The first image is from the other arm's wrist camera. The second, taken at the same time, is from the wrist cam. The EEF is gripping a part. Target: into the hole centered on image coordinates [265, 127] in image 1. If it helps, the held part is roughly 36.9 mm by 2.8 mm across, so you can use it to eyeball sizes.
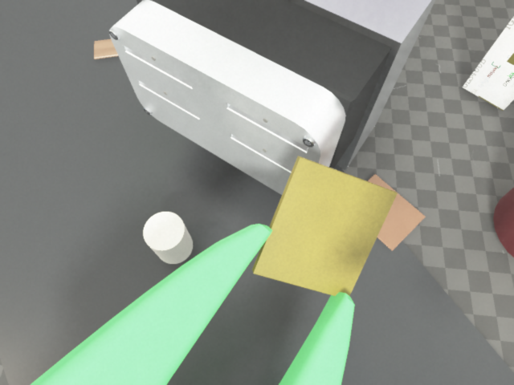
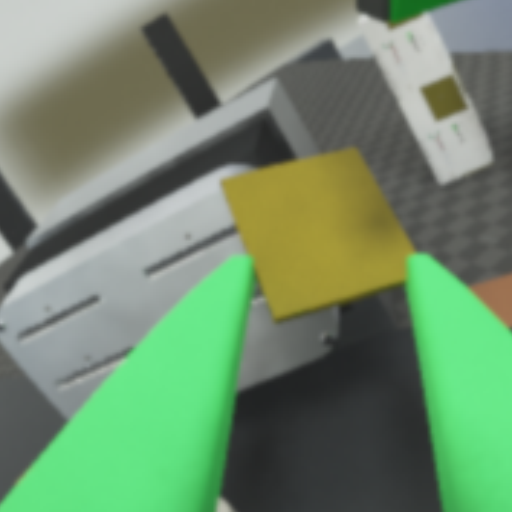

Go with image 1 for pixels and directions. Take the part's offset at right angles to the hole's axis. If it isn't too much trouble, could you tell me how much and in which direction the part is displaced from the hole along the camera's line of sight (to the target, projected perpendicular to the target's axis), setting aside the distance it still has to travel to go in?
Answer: 20.2 mm toward the camera
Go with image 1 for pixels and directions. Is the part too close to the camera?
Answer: Yes.
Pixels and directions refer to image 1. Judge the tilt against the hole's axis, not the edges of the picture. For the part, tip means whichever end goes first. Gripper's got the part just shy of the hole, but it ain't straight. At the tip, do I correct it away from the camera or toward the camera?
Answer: Away
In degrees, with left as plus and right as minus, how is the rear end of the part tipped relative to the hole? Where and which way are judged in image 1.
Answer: -14°
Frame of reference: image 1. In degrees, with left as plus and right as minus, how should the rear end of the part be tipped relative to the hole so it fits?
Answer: +14°
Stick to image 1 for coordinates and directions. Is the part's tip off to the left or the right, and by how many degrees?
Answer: The left, 14°
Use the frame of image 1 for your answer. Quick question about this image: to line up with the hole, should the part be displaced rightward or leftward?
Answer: It should be displaced leftward.
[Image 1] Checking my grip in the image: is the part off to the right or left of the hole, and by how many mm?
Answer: Right, 34.1 mm
